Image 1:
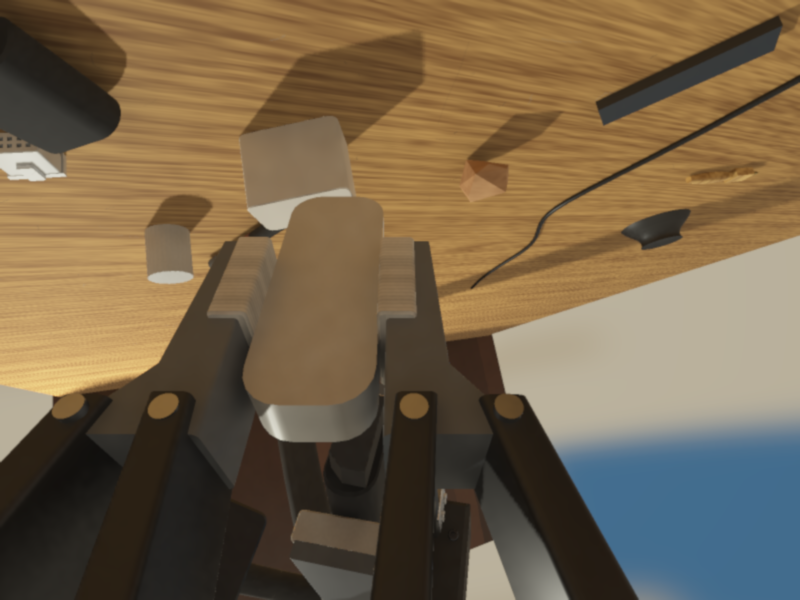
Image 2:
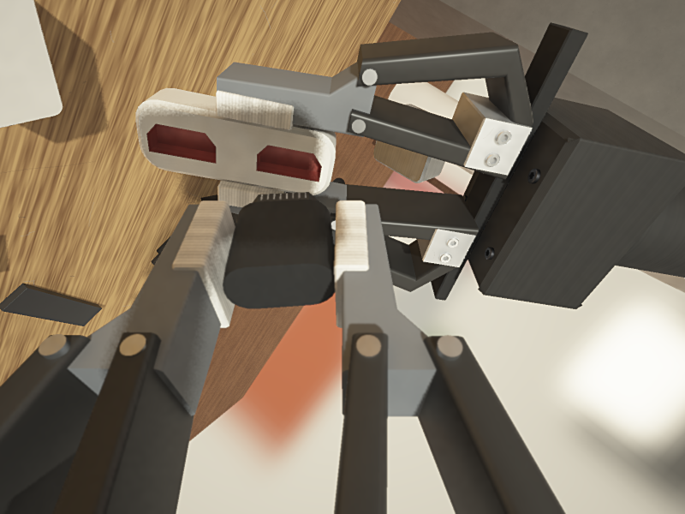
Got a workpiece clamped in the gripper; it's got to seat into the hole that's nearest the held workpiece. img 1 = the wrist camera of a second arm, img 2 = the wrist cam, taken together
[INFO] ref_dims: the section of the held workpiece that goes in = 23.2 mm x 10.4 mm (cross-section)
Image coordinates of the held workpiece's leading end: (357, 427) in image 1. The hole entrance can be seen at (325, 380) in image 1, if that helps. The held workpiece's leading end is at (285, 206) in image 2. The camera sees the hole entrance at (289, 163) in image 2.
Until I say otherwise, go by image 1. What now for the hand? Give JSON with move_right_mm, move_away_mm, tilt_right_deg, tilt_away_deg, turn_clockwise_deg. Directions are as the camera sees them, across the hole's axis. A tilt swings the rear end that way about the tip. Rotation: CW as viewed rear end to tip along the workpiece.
{"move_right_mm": -5.6, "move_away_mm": 3.2, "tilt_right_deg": 2, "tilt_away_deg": 5, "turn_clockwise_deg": 11}

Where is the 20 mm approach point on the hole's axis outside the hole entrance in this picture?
(334, 422)

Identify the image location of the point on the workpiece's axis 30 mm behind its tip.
(362, 482)

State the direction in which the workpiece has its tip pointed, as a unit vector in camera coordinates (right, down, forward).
[0.01, -0.76, -0.64]

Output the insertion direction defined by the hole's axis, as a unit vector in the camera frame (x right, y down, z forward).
[0.00, -0.70, -0.71]

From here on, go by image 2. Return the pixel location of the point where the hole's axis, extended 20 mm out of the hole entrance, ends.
(282, 190)

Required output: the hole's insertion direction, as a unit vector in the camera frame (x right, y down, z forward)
[0.01, -0.63, 0.78]

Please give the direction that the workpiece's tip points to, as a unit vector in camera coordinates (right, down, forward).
[-0.09, -0.63, 0.77]

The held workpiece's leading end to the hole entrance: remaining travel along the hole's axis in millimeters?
19.5 mm

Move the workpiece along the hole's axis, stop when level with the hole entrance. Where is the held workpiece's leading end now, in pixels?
(292, 179)

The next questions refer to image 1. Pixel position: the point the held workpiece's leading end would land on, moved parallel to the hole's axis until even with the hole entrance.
(351, 386)

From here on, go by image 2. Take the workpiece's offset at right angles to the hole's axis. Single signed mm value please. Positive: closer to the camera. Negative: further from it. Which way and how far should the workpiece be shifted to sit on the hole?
6.0

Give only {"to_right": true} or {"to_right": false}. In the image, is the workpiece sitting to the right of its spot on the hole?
{"to_right": true}
